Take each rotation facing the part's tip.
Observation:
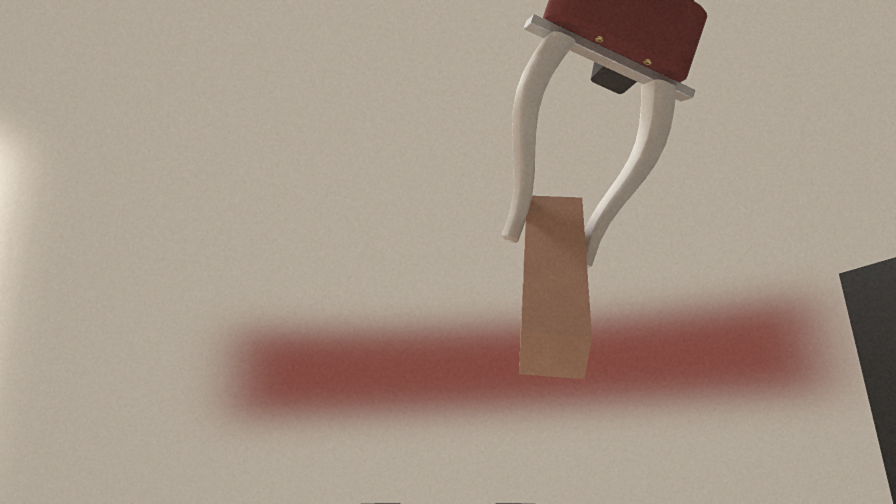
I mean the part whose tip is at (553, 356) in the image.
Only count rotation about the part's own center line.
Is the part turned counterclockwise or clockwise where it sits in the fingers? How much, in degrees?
counterclockwise, 26°

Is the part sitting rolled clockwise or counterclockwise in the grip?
counterclockwise
